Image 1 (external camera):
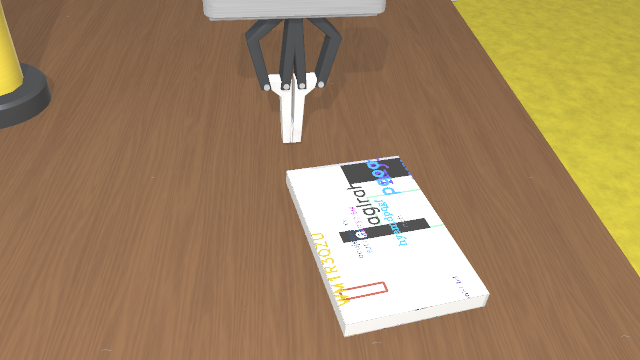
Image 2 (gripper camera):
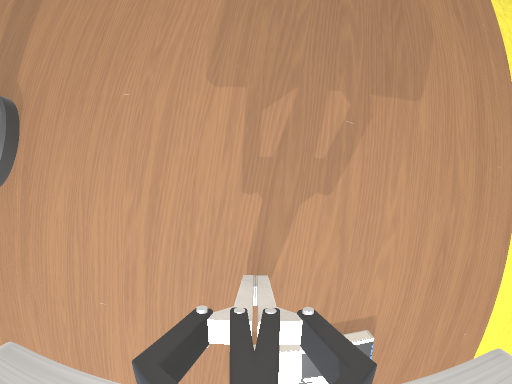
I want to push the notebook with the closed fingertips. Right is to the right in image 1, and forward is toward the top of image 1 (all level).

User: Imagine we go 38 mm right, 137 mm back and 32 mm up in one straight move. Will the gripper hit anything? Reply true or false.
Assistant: false
